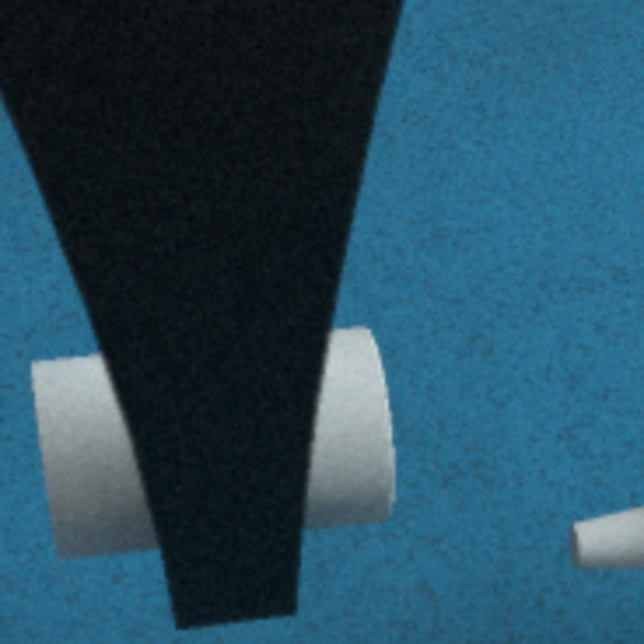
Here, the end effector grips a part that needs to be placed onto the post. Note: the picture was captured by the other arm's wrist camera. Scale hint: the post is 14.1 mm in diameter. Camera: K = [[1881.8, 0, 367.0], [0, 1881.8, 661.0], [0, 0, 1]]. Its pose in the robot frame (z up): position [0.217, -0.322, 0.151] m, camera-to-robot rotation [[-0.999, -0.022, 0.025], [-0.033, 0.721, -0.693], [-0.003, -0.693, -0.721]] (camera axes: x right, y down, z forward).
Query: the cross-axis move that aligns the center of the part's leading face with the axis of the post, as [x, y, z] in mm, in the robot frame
[-0.3, 1.4, -16.4]

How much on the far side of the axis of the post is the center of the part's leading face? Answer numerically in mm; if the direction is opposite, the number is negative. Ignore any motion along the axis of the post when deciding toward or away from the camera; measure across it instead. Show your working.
Leading end at (376, 424), post at (574, 546)
Gap along the axis ≈ 19.0 mm
Pushed straight on, it lands at (584, 401)
Its miss has a component of 24.8 px towards the camera
Scale that way ≈ 2.53 px/mm
Offset = 24.8 / 2.53 = 9.8 mm
Answer: -9.8

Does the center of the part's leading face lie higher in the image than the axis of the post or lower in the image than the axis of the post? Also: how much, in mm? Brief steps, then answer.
Leading end at (376, 424), post at (574, 546)
Gap along the axis ≈ 19.0 mm
Pushed straight on, it lands at (584, 401)
Its miss has a component of 142.5 px up in the image
Scale that way ≈ 10.82 px/mm
Offset = 142.5 / 10.82 = 13.2 mm
Answer: 13.2 mm higher

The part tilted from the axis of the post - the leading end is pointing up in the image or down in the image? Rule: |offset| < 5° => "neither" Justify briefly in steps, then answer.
Leading end at (376, 424)
20 mm back along its center line: (151, 450)
If it were straight, that would be at (150, 449)
The difference has a component of 1.2 px down in the image
At about 11.51 px/mm, that's 1.2 / 11.51 = 0.1 mm
Its tail end leans asin(0.1 / 20) = 0° that way
Answer: neither

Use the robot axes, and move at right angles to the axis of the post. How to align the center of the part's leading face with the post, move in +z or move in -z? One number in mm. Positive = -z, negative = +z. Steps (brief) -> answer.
Move down in the image ≈ 13.2 mm, along [-0.13, 0.65, -0.75]
Move away from the camera ≈ 9.8 mm, along [0.15, -0.73, -0.66]
z: 13.2 × -0.75 + 9.8 × -0.66 = -16.4 mm
Answer: 16.4

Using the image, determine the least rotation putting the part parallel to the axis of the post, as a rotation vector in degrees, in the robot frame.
[0, 1, -1]

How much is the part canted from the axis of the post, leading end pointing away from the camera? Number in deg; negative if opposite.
1

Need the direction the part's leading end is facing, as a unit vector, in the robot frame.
[-0.98, -0.22, -0.01]
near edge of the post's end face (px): (579, 546)
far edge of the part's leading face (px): (362, 429)
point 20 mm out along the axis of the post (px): (367, 570)
